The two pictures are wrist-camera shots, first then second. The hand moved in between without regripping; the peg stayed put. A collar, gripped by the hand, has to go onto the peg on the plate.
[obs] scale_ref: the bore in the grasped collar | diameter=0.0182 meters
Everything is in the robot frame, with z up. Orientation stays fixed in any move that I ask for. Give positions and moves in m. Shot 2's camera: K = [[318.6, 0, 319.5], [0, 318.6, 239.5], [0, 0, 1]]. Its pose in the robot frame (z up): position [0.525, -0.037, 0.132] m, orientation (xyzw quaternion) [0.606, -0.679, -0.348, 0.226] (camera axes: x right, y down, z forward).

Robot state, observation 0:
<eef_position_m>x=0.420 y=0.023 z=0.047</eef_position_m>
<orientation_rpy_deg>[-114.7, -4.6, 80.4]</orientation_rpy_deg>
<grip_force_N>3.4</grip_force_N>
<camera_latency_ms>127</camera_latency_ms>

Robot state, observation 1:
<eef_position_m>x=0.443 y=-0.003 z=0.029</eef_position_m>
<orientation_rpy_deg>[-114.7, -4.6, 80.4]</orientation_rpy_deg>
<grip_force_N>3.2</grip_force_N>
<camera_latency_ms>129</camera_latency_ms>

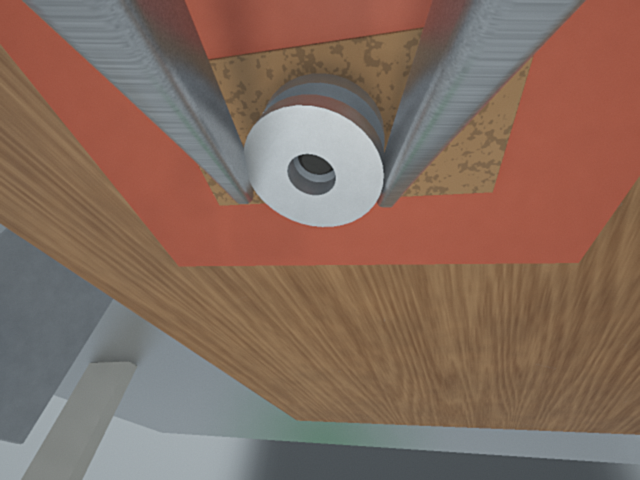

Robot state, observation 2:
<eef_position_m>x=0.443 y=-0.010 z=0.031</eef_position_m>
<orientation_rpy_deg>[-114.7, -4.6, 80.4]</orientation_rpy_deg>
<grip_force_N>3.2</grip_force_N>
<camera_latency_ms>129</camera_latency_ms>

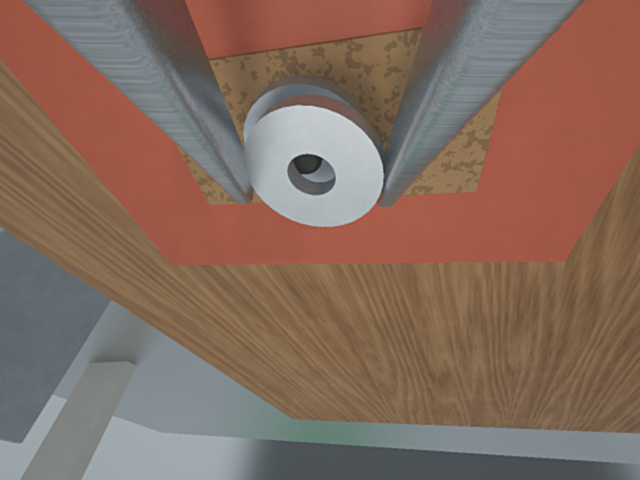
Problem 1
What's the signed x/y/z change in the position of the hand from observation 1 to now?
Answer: x=0.000 y=-0.007 z=0.002
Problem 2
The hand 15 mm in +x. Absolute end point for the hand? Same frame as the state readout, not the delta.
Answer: x=0.458 y=-0.010 z=0.031
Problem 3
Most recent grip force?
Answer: 3.2 N
